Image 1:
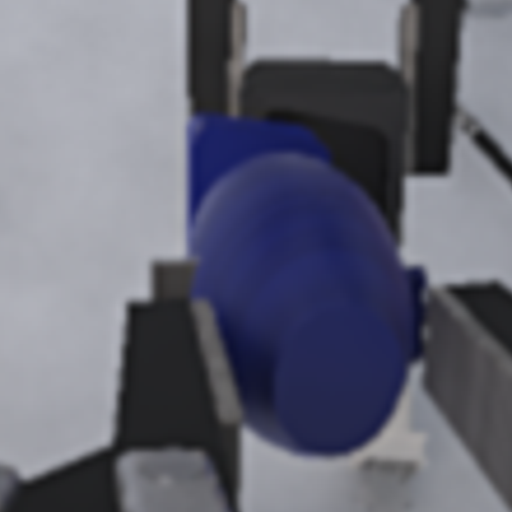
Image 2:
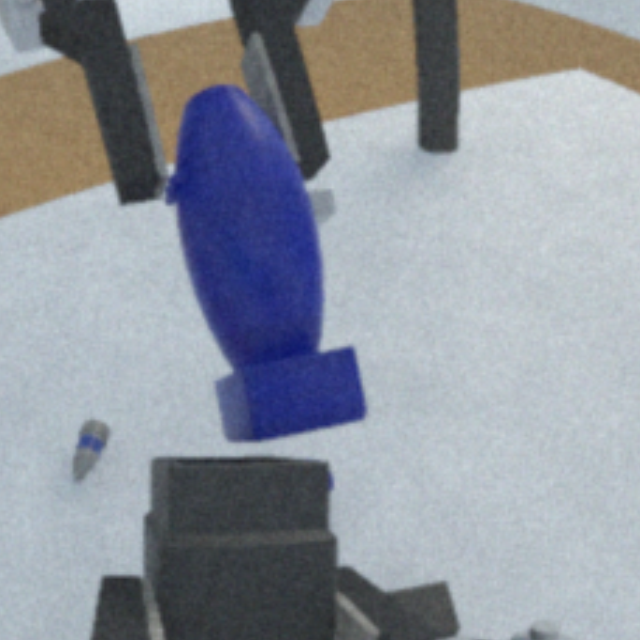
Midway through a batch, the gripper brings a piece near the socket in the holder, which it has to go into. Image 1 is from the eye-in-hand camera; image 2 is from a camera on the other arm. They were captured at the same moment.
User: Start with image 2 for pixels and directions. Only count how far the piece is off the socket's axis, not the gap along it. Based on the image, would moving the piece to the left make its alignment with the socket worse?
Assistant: No

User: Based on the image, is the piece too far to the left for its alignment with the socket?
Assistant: No

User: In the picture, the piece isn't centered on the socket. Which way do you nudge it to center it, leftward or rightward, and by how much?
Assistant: Leftward, 11.7 mm

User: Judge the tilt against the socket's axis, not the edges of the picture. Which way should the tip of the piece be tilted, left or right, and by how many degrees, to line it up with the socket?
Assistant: Left, 10 degrees
